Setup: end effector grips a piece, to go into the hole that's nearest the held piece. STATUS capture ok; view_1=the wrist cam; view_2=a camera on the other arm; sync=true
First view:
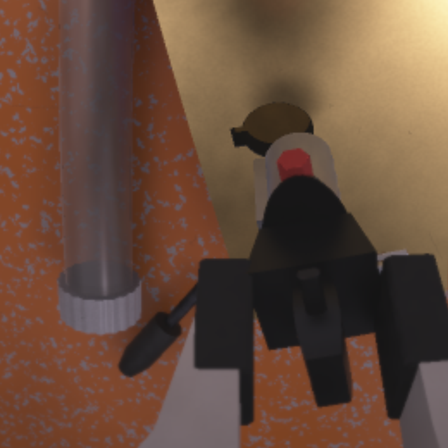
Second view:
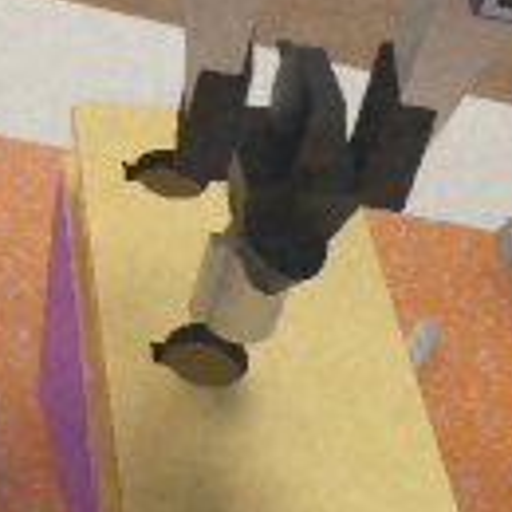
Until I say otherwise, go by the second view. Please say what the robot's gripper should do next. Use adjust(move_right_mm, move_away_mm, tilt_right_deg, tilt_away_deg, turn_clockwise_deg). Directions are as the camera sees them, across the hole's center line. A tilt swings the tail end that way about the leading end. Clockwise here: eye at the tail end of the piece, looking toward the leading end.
adjust(-3.4, -1.5, -1, -2, 1)
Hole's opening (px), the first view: x=277, y=131
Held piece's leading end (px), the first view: x=298, y=157
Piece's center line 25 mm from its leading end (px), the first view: x=311, y=252
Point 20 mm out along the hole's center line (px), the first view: x=281, y=200
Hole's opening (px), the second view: x=206, y=354
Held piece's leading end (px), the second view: x=238, y=317
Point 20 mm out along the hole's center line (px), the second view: x=230, y=271
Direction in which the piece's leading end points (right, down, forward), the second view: [-0.22, 0.74, 0.63]
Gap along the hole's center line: 9 mm
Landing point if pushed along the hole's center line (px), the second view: x=227, y=354
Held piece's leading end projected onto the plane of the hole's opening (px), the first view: x=295, y=128

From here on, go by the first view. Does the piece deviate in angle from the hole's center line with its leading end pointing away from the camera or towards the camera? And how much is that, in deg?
2° away

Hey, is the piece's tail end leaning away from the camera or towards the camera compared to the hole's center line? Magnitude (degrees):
2° towards

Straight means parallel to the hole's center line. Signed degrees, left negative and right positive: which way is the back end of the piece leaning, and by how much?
+2°

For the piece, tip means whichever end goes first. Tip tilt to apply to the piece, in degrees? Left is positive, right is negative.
-2°
